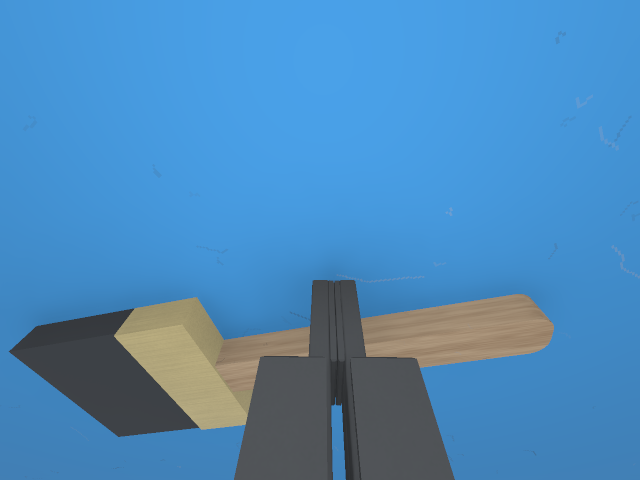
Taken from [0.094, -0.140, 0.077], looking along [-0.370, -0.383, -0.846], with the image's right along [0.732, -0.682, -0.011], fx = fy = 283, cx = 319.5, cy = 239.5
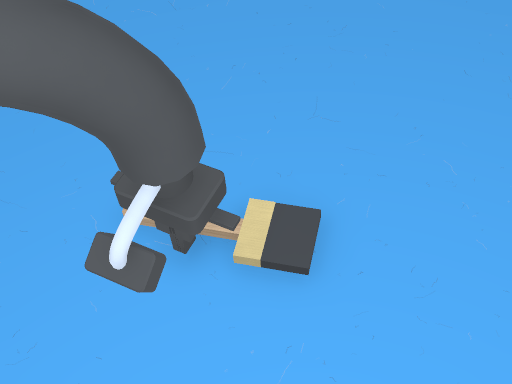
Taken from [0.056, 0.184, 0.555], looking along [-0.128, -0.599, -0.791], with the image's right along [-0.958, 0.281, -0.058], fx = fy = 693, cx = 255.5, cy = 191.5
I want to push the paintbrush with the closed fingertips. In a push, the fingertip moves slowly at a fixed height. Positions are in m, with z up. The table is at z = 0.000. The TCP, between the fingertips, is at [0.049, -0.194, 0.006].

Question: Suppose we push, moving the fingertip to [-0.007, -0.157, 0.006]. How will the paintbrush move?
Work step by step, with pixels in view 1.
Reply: The push goes from [333, 302] to [152, 324].
In view 1, it goes mostly left.
The center of mass is at [223, 367].
The push's line passes above the center of mass.
Pushing left, above the center of mass, turns it counterclockwise.
Answer: It slides, and turns counterclockwise by about 15° (seen from above).

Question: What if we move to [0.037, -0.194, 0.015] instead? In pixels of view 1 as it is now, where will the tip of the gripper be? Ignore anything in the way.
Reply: [306, 339]

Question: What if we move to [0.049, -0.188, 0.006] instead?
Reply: [321, 292]

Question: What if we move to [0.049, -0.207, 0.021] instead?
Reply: [361, 356]

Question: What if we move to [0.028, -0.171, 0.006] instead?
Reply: [241, 295]
